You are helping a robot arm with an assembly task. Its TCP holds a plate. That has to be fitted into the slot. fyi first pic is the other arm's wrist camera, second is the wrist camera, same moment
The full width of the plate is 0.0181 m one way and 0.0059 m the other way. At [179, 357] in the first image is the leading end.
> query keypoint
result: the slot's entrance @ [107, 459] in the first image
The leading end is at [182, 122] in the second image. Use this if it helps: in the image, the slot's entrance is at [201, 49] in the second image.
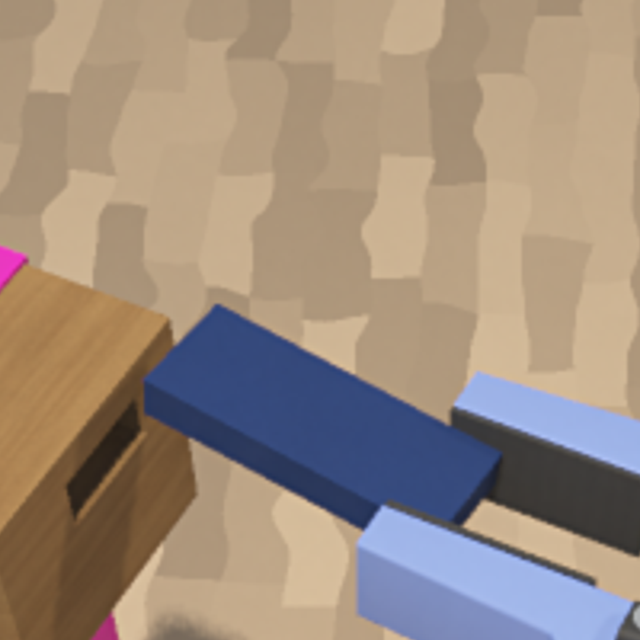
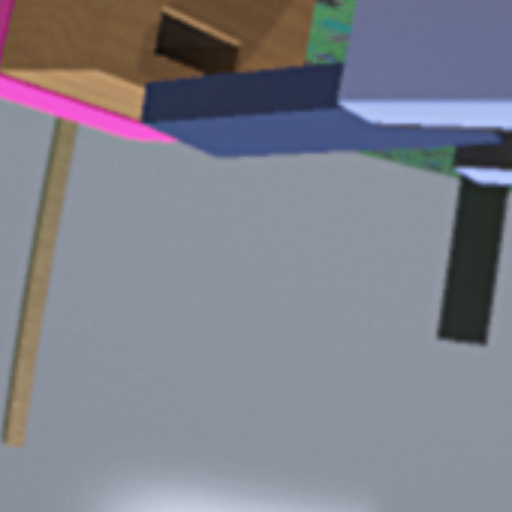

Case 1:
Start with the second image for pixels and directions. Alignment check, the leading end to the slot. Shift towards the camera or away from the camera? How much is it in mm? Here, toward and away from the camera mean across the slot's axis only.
12.8 mm away

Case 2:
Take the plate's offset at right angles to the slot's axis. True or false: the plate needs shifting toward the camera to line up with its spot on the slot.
False

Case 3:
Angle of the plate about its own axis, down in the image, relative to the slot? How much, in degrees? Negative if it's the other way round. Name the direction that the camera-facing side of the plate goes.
-2.9

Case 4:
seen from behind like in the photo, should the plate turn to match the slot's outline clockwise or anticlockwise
anticlockwise

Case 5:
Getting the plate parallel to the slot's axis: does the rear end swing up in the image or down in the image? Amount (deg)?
5.2° down

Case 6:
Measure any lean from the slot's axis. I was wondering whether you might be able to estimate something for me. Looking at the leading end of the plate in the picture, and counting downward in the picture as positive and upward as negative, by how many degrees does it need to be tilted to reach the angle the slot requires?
-5.2°

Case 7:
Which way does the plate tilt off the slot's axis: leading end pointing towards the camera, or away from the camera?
Towards

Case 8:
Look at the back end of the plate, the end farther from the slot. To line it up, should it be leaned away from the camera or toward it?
Toward it

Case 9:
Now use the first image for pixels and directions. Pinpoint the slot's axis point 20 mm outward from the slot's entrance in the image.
[230, 507]

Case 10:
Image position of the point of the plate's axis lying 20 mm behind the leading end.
[305, 423]

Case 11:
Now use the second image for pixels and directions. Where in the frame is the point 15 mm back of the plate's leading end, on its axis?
[269, 115]

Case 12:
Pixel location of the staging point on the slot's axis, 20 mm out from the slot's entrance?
[302, 47]

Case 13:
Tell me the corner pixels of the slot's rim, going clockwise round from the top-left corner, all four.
[165, 10], [241, 46], [234, 85], [156, 52]

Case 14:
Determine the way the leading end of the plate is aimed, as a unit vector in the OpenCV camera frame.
[-0.88, 0.06, 0.47]

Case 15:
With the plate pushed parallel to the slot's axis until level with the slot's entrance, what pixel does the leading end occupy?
[141, 120]

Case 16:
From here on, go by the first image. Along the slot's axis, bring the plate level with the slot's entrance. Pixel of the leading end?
[127, 337]
